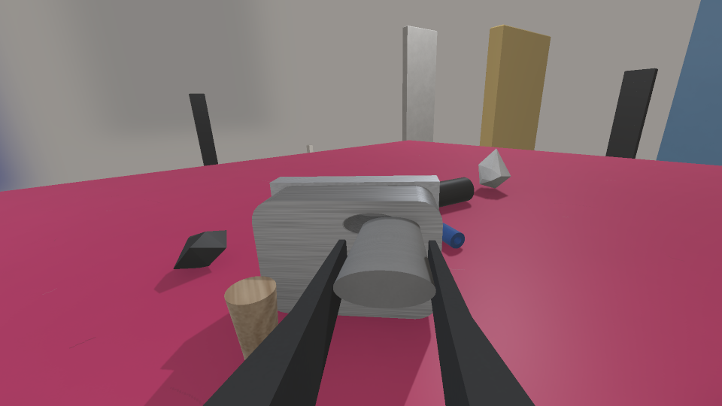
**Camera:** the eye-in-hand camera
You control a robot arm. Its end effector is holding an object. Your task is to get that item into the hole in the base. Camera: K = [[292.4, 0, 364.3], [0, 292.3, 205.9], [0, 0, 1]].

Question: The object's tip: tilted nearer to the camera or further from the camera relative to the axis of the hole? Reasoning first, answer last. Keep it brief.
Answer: Tip at [390, 227]
50 mm back along its center line: [385, 274]
If it were straight, that would be at [385, 294]
The difference has a component of 19.2 px nearer to the camera
At about 2.98 px/mm, that's 19.2 / 2.98 = 6.4 mm
Its back end leans asin(6.4 / 50) = 7° that way, so its tip points further from the camera
So: Further
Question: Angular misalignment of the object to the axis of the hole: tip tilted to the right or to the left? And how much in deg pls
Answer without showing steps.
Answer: Right, 1°
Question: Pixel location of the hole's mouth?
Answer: [371, 224]
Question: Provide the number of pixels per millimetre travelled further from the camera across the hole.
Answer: 2.0
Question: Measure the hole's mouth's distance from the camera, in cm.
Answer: 13.6 cm
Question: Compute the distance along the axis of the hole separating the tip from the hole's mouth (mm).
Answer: 2.5 mm
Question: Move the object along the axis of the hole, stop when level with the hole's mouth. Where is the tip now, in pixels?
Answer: [390, 225]
